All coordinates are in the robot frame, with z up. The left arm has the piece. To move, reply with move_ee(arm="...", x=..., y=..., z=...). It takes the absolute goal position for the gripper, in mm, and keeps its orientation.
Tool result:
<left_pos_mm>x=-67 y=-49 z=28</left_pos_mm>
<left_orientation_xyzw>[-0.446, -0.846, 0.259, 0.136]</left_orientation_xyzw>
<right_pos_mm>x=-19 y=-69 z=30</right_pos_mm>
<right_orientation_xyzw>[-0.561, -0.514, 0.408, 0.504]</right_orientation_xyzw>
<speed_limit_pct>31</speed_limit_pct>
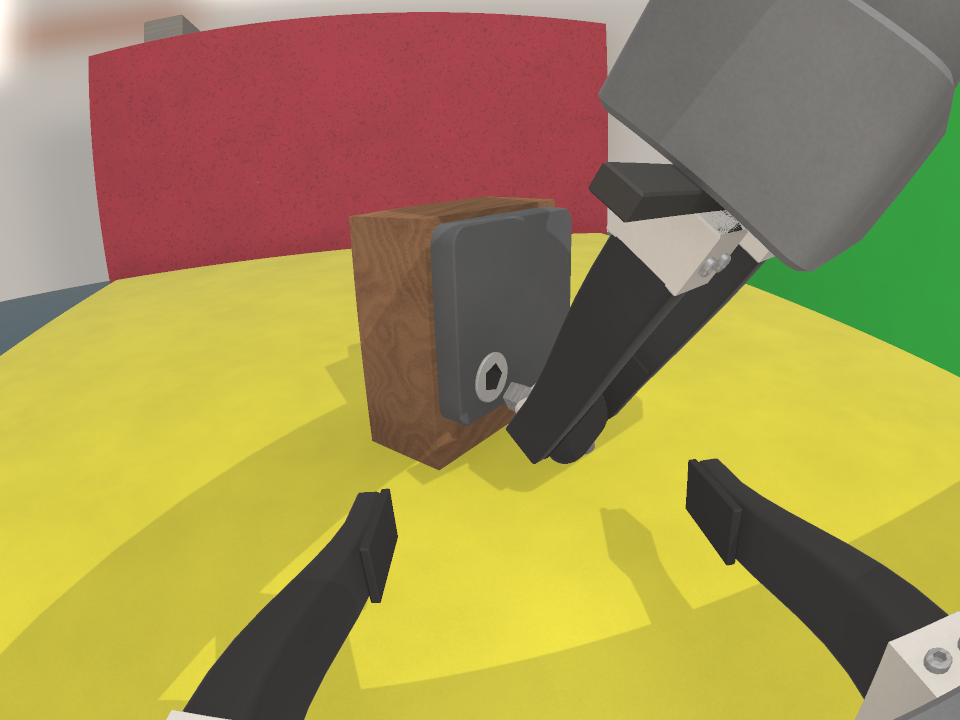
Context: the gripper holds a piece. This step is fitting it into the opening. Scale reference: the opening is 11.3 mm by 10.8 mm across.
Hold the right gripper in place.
move_ee(arm="right", x=-19, y=-69, z=30)
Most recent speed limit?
31%
